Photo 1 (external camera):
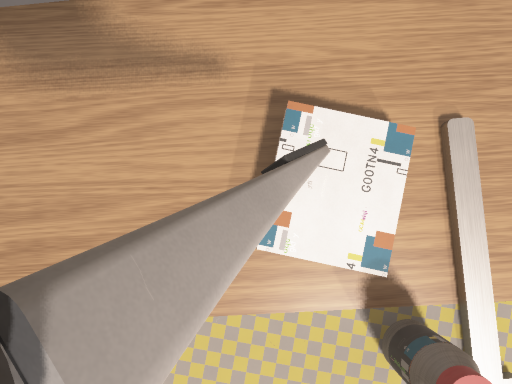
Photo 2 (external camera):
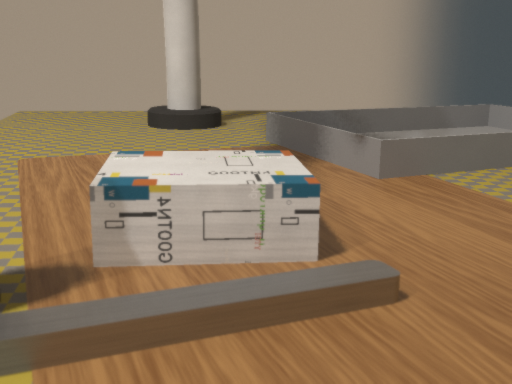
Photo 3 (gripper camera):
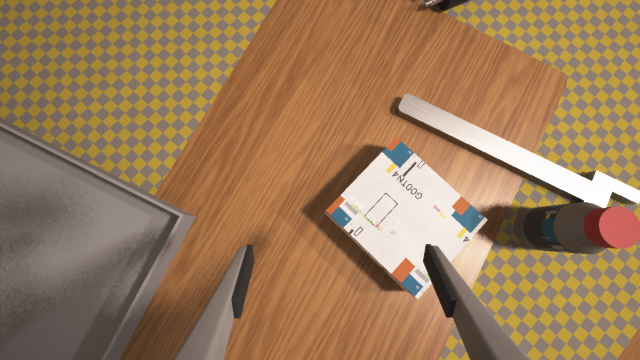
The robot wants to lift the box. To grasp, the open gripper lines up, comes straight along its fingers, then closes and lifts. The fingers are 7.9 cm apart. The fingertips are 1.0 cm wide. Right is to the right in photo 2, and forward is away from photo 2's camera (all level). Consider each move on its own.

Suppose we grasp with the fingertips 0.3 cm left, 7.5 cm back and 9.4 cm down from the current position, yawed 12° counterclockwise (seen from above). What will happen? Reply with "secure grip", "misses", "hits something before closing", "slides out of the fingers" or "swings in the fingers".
misses

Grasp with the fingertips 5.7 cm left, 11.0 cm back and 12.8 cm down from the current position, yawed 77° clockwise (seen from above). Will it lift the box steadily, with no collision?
No.

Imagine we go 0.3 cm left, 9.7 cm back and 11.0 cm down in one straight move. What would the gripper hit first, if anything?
Nothing

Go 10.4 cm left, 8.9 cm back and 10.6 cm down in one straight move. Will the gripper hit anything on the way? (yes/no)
no

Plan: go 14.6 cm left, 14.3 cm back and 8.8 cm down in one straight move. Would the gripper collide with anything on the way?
No.
